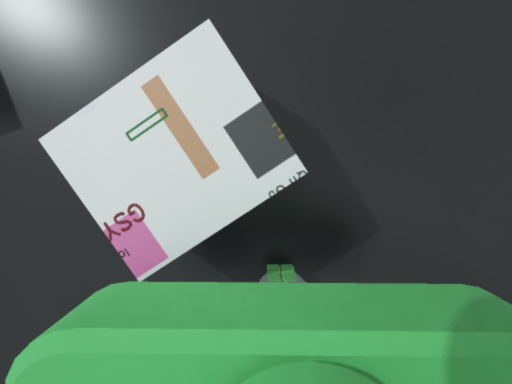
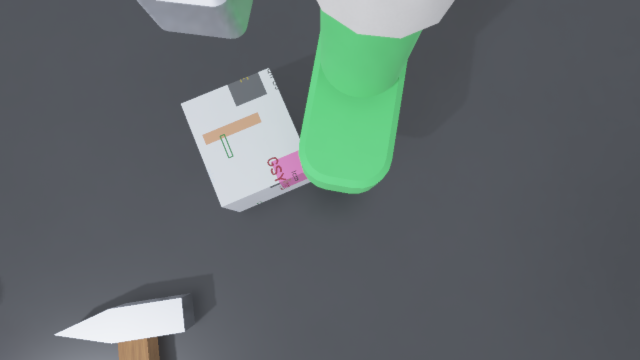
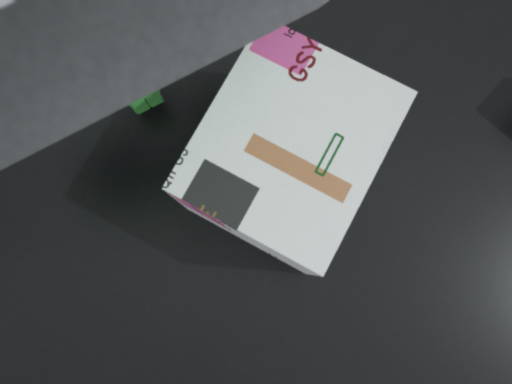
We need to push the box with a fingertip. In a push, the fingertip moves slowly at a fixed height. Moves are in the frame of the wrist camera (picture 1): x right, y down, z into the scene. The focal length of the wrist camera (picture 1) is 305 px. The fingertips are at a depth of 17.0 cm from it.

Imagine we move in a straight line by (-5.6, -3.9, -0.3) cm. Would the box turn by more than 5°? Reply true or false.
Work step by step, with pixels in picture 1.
The push goes from (279, 278) to (178, 208).
In picture 1, it goes mostly left.
The center of mass is at (190, 157). Projected to the push's height, it's at (200, 158).
The push's line passes below the center of mass.
Pushing left, below the center of mass, turns it clockwise.
Answer: true
